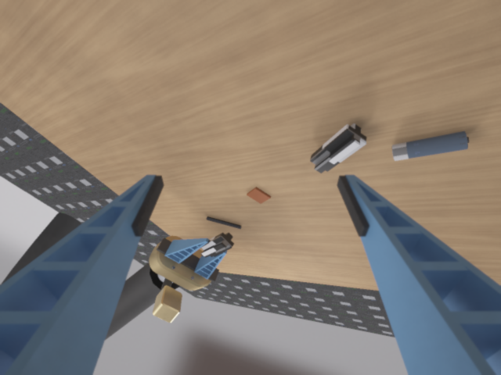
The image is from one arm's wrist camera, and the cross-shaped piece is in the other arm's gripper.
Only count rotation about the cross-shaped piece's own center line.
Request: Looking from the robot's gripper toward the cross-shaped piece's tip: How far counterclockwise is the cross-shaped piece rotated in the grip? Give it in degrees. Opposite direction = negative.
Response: 12.3
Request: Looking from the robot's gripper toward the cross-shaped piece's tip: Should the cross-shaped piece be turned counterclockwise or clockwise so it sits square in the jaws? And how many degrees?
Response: clockwise, 12.3°
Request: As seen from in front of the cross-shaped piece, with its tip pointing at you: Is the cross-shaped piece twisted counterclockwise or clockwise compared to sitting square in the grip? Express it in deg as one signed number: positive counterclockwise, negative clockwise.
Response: -12.3
